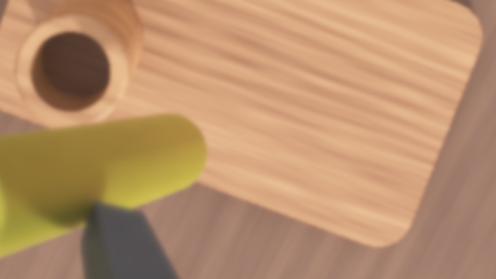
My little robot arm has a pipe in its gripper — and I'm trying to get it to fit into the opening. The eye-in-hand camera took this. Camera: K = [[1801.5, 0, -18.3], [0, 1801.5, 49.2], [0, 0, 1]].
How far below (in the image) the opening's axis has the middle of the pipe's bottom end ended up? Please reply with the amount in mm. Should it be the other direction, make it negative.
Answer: 7.8
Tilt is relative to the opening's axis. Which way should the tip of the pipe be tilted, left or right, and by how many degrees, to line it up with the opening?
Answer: Left, 8 degrees
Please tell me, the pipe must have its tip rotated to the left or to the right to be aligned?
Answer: To the left.
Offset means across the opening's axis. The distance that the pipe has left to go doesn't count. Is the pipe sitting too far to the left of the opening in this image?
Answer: No
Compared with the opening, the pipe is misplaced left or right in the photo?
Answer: Right
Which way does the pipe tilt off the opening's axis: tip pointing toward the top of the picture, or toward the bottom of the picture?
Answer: Down
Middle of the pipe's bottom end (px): (168, 152)
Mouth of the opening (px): (70, 71)
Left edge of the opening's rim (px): (29, 71)
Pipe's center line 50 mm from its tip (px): (60, 179)
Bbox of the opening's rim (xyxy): [29, 31, 111, 112]
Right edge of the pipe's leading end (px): (207, 153)
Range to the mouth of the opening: 20.8 cm
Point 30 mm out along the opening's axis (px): (42, 108)
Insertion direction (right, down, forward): [0.14, -0.11, 0.98]
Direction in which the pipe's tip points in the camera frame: [0.28, 0.01, 0.96]
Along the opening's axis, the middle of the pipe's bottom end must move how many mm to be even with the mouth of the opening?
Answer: Hard to tell from nearly end-on: probably 0 to 19 mm. A side view would help.
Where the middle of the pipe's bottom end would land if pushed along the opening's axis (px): (170, 140)
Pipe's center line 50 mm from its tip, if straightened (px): (145, 250)
